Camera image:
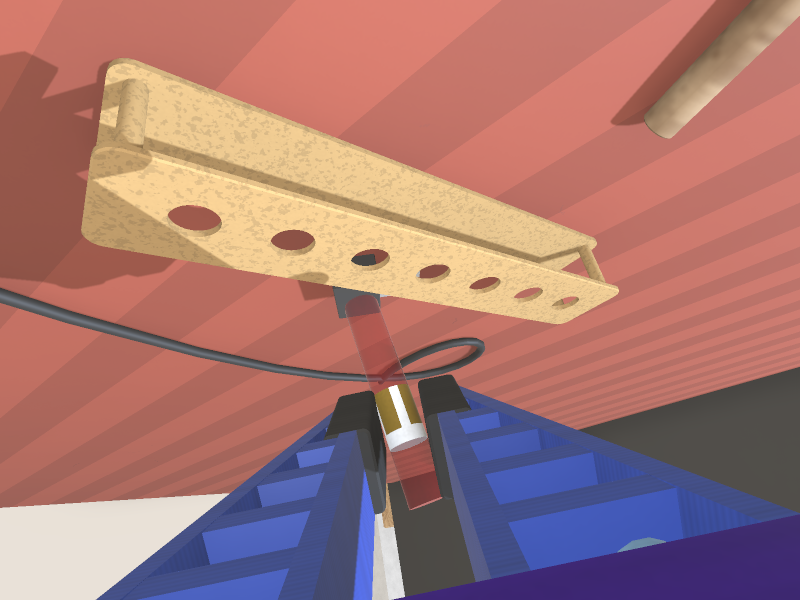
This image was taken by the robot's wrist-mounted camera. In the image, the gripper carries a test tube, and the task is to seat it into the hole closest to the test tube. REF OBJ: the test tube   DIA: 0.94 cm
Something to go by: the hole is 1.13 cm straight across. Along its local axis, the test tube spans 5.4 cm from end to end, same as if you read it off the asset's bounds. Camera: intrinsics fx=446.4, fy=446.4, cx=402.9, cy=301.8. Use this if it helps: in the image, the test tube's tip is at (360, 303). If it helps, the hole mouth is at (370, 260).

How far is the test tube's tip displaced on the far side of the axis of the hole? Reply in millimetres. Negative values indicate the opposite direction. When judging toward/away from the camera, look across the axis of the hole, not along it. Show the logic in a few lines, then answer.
Tip at (360, 303), hole at (370, 260)
Gap along the axis ≈ 11.6 mm
Pushed straight in, it lands at (354, 268)
Its miss has a component of 5.2 px away from the camera
Scale that way ≈ 1.88 px/mm
Offset = 5.2 / 1.88 = 2.8 mm
Final answer: 2.8
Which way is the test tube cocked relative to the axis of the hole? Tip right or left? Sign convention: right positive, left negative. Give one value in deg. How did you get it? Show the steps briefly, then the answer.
Tip at (360, 303)
50 mm back along its center line: (423, 485)
If it were straight, that would be at (390, 494)
The difference has a component of 33.8 px right
At about 4.39 px/mm, that's 33.8 / 4.39 = 7.7 mm
Its back end leans asin(7.7 / 50) = 9° that way, so its tip points left
Final answer: -9
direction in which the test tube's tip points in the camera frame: [-0.33, -0.83, 0.44]
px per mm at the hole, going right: 3.5
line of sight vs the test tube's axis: 62 degrees
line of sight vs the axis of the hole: 57 degrees
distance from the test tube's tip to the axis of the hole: 5.6 mm
